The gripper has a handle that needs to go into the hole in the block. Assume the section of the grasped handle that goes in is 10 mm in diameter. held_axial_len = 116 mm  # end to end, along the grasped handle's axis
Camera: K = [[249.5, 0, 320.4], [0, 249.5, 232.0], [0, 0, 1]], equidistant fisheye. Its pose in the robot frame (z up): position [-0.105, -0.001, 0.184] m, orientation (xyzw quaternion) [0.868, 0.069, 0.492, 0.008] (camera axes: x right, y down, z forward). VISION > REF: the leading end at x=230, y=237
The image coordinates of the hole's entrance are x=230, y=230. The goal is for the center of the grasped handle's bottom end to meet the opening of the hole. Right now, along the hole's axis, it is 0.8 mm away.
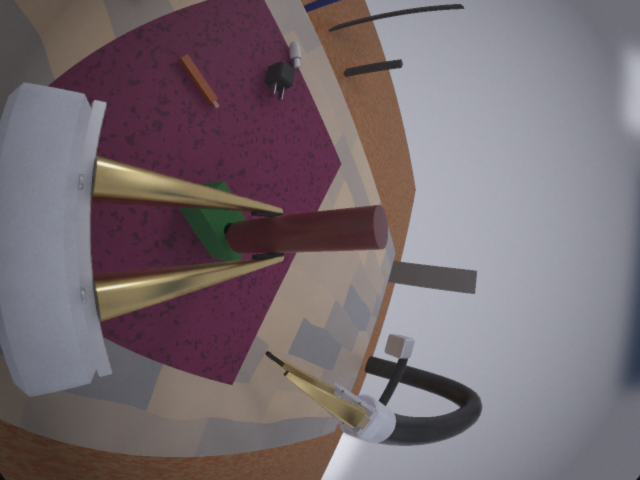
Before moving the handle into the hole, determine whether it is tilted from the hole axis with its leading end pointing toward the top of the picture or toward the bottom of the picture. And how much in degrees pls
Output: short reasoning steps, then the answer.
Leading end at x=230, y=237
50 mm back along its center line: x=278, y=234
If it were straight, that would be at x=279, y=245
The difference has a component of 11.0 px toward the top of the picture
At about 1.62 px/mm, that's 11.0 / 1.62 = 6.8 mm
Its rear end leans asin(6.8 / 50) = 8° that way, so its leading end points toward the bottom of the picture
So: 8 deg down

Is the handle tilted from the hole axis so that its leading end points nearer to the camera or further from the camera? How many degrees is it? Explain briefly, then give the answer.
If it were straight, the handle would be seen about 38° from end-on
It's seen about 36° from end-on
Its rear end leans 38 - 36 = 2° nearer to the camera, so its leading end points further from the camera
So: 2 deg further

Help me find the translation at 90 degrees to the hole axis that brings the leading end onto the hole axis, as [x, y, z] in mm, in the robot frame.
[-0.2, 5.5, 0.0]

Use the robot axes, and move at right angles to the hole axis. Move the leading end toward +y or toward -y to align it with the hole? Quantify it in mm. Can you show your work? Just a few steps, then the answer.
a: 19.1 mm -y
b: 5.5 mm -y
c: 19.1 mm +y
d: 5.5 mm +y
Move toward the bottom of the picture ≈ -5.5 mm, along [0.00, -1.00, 0.00]
Move further from the camera ≈ -0.3 mm, along [1.00, 0.00, 0.00]
y: -5.5 × -1.0 + -0.3 × 0.0 = 5.5 mm
So: d

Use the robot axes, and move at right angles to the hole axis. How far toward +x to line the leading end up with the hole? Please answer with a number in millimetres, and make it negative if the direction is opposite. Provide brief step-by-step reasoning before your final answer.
Move toward the bottom of the picture ≈ -5.5 mm, along [0.00, -1.00, 0.00]
Move further from the camera ≈ -0.3 mm, along [1.00, 0.00, 0.00]
x: -5.5 × 0.0 + -0.3 × 1.0 = -0.3 mm
So: -0.3

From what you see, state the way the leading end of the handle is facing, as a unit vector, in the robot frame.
[0.04, -0.14, -0.99]

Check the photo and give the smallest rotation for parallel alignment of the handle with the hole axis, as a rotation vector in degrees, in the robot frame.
[8, 2, 0]
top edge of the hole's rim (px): x=231, y=223
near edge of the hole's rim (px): x=224, y=229
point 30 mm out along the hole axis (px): x=257, y=234
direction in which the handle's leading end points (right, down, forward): [-0.84, 0.06, 0.54]
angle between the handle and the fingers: 87 deg
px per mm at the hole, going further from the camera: 1.0
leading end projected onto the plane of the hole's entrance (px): x=229, y=237
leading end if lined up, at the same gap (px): x=230, y=230
